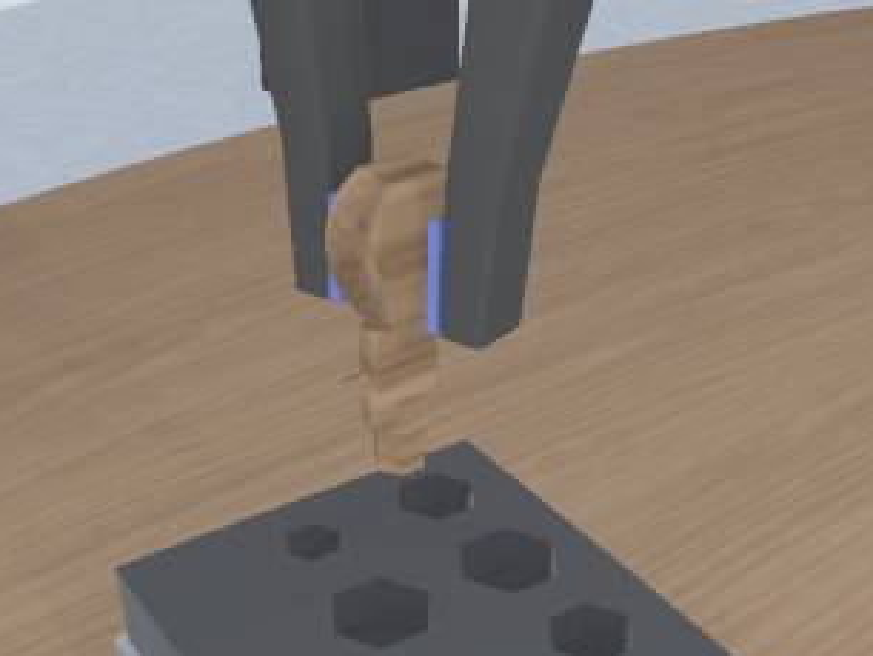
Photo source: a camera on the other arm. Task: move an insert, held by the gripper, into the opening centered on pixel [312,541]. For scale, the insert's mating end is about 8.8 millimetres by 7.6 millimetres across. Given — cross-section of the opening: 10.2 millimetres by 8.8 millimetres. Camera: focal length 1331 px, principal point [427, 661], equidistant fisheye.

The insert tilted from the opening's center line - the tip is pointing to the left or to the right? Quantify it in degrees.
left, 1.3 deg

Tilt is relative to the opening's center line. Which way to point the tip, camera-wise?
Toward the camera.

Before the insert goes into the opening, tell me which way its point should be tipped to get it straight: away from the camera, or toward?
Toward

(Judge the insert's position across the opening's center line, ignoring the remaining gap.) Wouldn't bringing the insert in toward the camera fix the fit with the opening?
Yes

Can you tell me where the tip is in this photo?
[399, 461]

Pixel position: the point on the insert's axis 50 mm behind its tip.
[401, 177]

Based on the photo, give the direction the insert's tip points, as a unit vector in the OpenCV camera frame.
[-0.02, 0.72, 0.69]

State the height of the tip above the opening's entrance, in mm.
9.7 mm

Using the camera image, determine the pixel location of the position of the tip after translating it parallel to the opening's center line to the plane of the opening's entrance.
[400, 509]

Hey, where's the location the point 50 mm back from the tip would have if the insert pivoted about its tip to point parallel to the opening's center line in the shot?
[392, 172]
